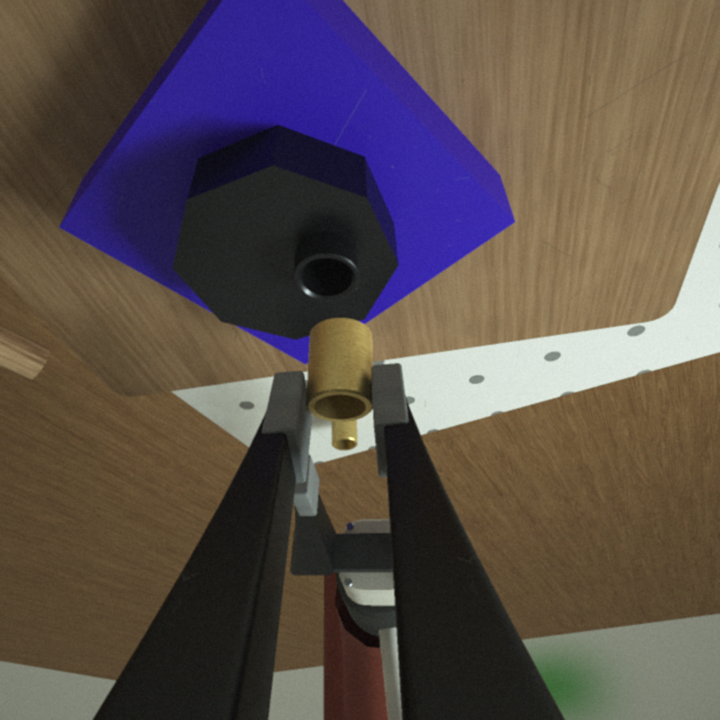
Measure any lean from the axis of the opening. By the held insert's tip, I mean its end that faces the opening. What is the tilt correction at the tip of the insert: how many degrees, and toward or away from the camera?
5° away from the camera
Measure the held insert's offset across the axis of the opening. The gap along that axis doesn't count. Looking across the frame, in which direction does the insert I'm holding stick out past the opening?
To the right.
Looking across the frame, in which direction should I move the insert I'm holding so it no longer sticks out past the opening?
To the left.
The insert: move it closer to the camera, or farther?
Farther
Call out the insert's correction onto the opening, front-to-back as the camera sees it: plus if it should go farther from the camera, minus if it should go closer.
+16.3 mm
